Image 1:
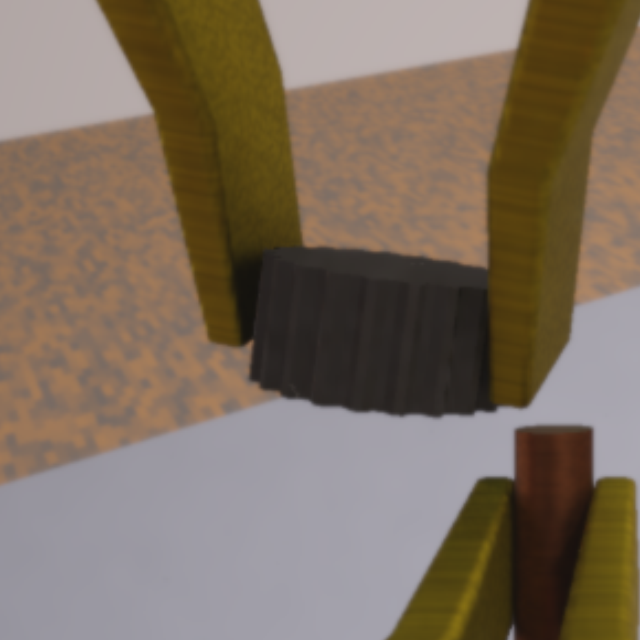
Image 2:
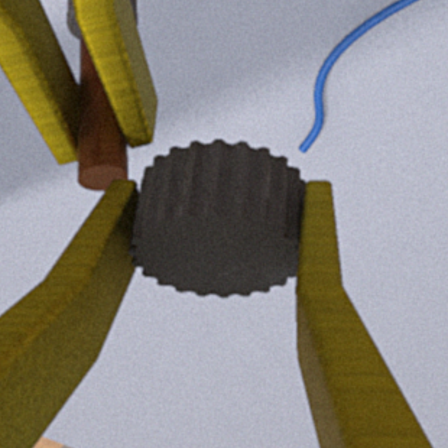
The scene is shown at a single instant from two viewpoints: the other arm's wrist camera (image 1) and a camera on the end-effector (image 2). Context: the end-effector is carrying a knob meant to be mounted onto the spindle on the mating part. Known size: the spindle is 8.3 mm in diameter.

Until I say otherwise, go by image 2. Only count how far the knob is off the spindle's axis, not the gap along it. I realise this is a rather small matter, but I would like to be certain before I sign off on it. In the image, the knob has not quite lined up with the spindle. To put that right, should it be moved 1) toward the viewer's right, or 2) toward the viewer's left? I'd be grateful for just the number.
2
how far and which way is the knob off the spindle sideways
19.7 mm right
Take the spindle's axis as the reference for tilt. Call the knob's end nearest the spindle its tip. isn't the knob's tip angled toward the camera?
no
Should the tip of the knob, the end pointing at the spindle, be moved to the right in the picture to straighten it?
No
